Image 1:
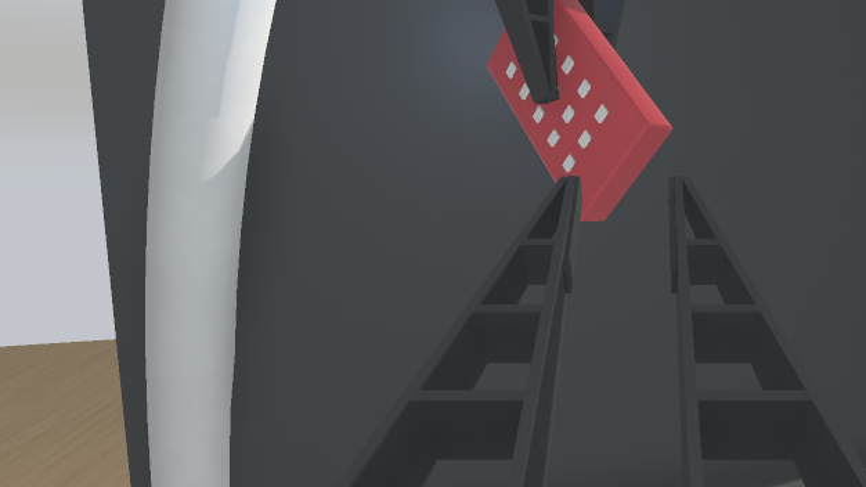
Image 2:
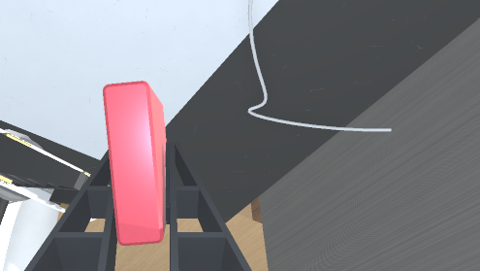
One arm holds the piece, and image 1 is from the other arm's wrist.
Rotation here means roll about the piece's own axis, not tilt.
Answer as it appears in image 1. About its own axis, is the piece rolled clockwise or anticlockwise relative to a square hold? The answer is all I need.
clockwise

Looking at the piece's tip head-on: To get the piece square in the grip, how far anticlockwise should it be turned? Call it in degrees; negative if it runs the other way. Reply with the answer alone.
5.3

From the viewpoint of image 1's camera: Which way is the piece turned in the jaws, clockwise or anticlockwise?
clockwise
